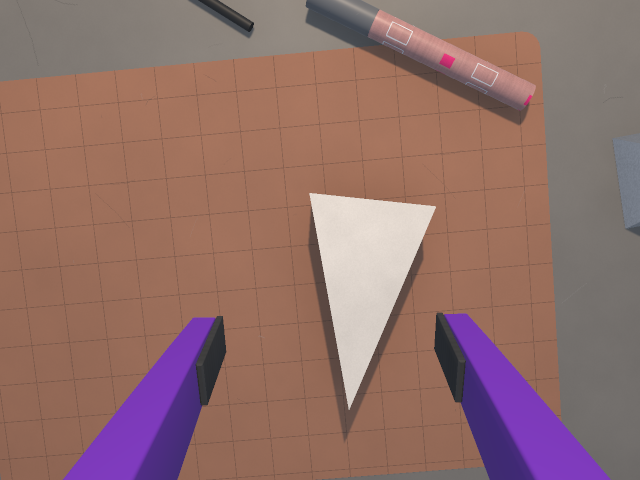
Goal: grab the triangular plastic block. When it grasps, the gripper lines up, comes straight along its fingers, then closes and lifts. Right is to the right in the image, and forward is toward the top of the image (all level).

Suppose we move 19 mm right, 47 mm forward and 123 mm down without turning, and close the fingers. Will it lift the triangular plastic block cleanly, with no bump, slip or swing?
No.
